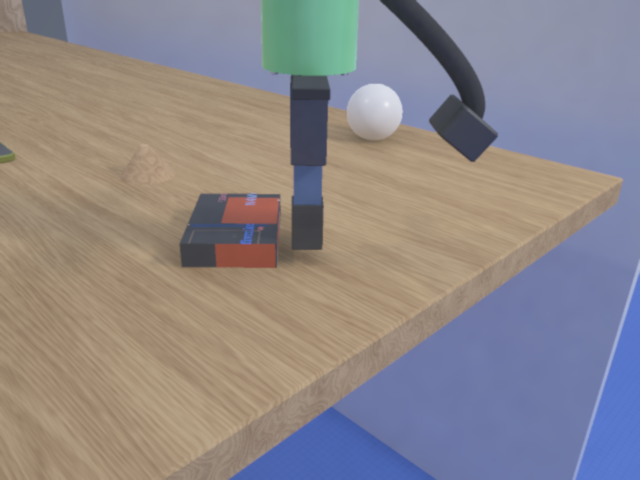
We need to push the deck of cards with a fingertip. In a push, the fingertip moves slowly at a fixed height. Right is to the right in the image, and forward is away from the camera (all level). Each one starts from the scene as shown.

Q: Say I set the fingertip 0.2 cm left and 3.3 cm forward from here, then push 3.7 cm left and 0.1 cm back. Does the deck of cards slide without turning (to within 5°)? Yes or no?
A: Yes

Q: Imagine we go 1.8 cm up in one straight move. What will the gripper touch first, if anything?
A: Nothing

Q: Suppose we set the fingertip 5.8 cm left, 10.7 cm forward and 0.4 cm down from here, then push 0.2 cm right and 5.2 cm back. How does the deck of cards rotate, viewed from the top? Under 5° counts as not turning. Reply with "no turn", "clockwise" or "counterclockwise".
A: no turn
